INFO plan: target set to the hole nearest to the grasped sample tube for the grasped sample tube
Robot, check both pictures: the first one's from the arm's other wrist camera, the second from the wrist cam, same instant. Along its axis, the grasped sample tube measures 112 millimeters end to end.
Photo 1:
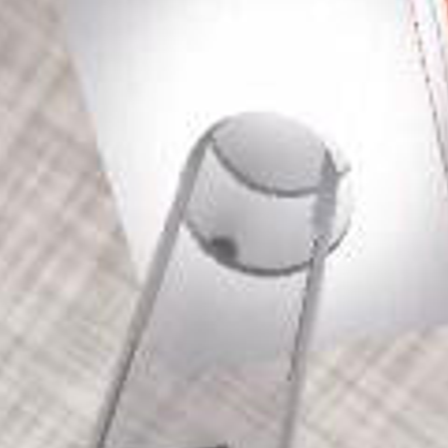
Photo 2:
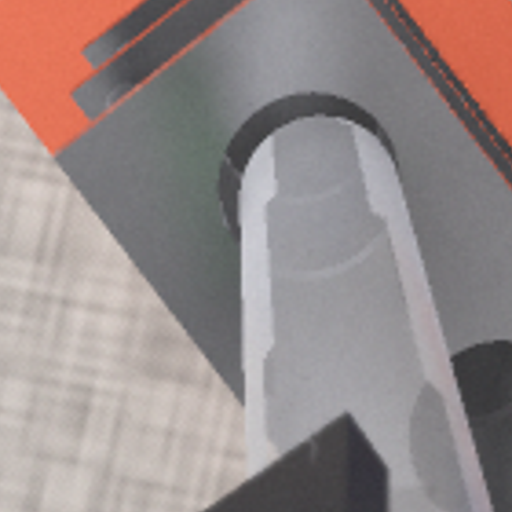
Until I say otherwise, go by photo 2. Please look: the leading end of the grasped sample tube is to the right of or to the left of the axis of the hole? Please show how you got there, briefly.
Tip at (319, 194), hole at (309, 185)
Gap along the axis ≈ 0.2 mm
Pushed straight in, it lands at (319, 194)
Its miss has a component of 8.2 px to the right
Scale that way ≈ 7.97 px/mm
Offset = 8.2 / 7.97 = 1.0 mm
Answer: right
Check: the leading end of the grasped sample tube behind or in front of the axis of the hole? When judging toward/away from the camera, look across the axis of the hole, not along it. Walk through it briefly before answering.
Photo 2: tip at (319, 194), hole at (309, 185)
Photo 1: tip at (261, 184), hole at (266, 194)
Let g be the gap along the axis, d the offset away from photo 2's camera, and s the offset to the right in photo 2
s ≈ 1.0 mm
In photo 2 it looks 1.3 mm out along the axis: 0.32 g + 0.95 d - 0.01 s = 1.3
In photo 1 it looks -1.1 mm out along the axis: 0.39 g - 0.92 d + 0.01 s = -1.1
Solving: g = 0.2 mm, d = 1.3 mm
Answer: behind
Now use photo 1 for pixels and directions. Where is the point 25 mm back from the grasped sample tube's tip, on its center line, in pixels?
(239, 266)
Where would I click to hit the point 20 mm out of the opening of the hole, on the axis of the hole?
(249, 258)
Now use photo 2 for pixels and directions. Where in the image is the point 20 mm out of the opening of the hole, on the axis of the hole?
(319, 244)
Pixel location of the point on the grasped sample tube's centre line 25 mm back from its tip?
(331, 269)
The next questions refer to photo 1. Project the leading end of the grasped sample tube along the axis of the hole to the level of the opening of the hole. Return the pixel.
(261, 183)
